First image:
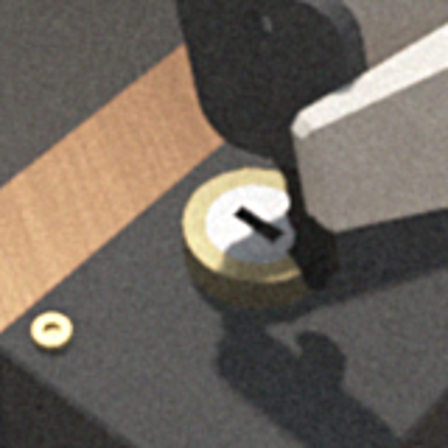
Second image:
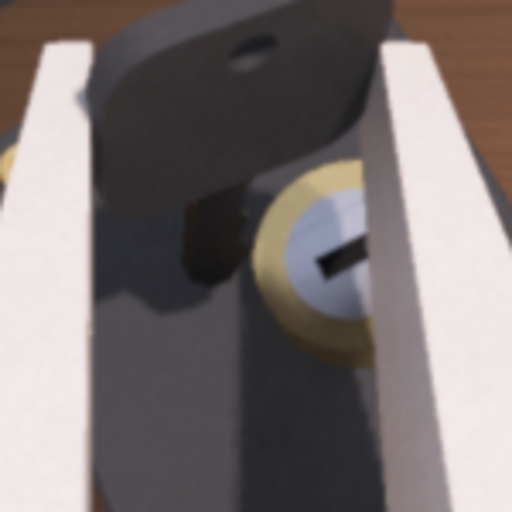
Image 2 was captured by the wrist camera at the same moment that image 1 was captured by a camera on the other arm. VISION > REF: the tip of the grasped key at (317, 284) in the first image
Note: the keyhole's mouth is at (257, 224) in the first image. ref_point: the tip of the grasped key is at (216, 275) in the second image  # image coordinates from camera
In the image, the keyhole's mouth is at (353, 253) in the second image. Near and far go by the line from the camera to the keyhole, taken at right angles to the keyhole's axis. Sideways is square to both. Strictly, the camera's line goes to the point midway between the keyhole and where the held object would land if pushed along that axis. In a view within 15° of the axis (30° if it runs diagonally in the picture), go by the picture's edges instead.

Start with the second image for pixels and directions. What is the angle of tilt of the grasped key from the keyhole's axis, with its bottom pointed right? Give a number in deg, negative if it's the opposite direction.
-17
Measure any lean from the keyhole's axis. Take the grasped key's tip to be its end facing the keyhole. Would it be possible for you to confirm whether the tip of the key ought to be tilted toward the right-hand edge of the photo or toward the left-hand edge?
It ought to be tilted toward the right-hand edge.
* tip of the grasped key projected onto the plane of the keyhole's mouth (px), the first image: (316, 291)
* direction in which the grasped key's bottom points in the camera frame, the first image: [0.20, 0.77, 0.61]
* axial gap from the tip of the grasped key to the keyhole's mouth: 1 mm
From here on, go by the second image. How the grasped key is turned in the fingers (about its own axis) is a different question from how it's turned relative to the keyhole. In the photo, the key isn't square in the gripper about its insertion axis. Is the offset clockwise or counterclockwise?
Counterclockwise
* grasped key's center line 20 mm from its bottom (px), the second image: (229, 161)
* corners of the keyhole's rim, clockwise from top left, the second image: (313, 259), (381, 224), (393, 246), (325, 281)
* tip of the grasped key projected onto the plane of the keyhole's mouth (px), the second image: (219, 280)
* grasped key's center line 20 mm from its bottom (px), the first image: (291, 148)
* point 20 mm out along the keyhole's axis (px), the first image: (267, 109)
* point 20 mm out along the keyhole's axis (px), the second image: (316, 163)
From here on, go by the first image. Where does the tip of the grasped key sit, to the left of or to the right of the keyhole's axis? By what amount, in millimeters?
right, 8 mm
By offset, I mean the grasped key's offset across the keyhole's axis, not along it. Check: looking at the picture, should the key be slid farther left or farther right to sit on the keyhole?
Farther left
